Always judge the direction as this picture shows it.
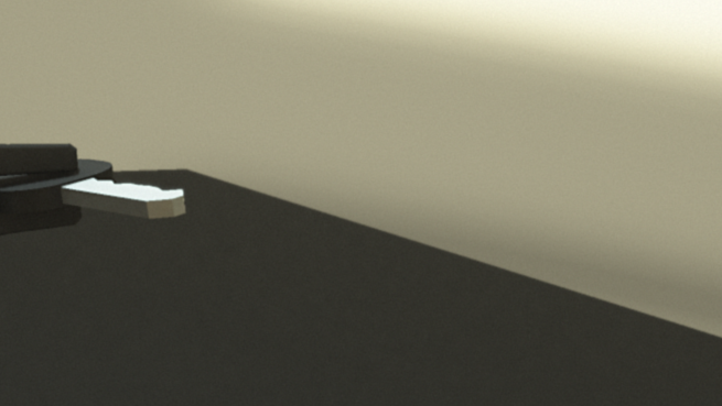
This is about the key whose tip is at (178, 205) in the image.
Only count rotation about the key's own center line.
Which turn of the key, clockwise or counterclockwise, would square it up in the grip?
clockwise

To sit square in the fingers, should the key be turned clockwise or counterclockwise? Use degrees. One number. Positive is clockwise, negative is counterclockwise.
6
